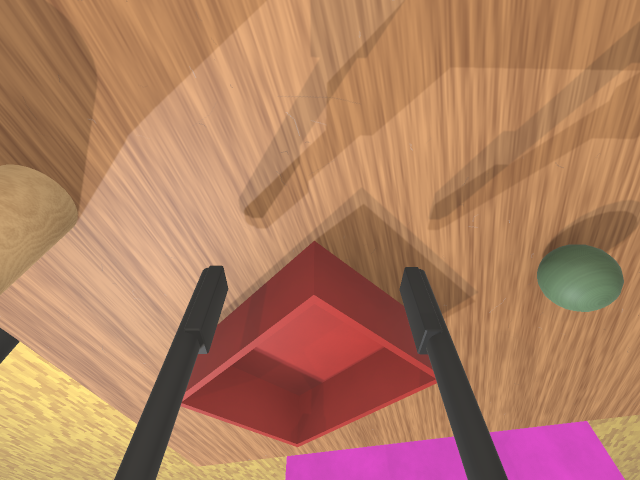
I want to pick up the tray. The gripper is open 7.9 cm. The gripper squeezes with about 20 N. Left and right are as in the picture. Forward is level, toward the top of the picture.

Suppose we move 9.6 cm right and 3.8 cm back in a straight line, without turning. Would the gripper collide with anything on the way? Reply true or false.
true
